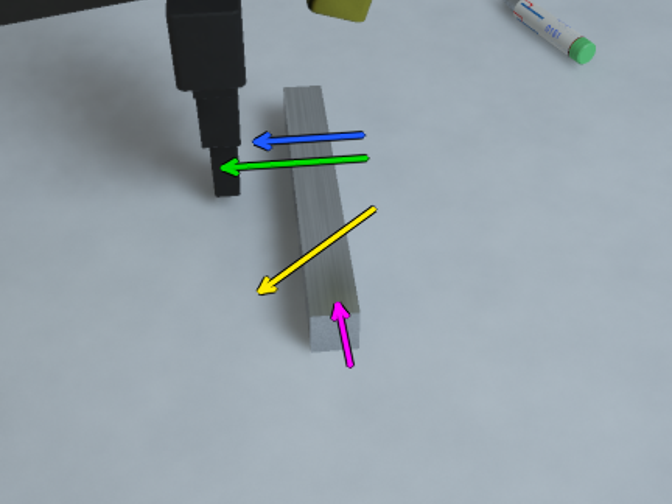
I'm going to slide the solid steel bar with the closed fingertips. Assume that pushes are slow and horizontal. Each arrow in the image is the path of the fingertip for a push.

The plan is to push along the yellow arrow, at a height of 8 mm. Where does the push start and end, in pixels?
From [373, 209] to [260, 291]

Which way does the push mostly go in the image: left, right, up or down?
left

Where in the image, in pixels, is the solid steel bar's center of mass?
[316, 202]

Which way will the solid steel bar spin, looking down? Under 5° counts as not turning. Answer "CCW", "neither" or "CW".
CW
